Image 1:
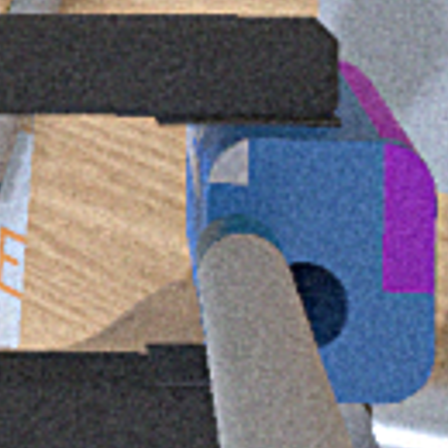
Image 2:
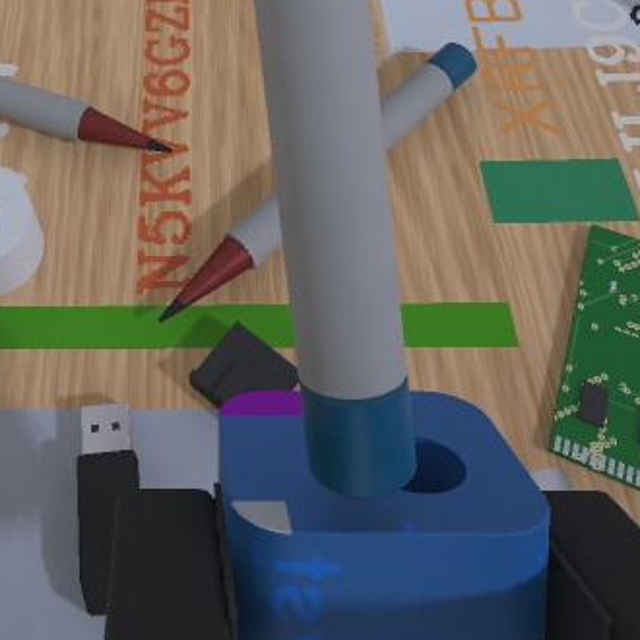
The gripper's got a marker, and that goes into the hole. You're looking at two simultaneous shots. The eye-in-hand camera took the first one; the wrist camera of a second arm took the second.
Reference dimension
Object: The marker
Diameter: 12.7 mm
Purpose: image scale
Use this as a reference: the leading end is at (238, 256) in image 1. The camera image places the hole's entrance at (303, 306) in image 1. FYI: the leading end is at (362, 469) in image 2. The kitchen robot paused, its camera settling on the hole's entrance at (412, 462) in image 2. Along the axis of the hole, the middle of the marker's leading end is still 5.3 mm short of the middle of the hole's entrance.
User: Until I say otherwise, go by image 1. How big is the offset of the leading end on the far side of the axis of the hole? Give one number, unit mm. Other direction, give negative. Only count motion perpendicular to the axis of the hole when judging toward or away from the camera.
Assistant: -12
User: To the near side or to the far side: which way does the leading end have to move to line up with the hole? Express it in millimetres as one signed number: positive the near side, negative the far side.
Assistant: -12
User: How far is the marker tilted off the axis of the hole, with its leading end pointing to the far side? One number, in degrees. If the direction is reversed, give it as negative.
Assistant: 7
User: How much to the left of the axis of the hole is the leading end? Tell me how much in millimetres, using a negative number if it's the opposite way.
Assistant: 7
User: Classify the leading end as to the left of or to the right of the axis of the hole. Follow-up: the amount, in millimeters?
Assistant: Left, 7 mm
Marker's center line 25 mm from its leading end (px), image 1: (250, 306)
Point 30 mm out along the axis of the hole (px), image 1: (336, 402)
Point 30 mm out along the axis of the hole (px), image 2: (417, 241)
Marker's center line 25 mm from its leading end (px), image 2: (340, 272)
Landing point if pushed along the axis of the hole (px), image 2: (361, 511)
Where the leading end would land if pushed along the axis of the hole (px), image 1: (234, 243)
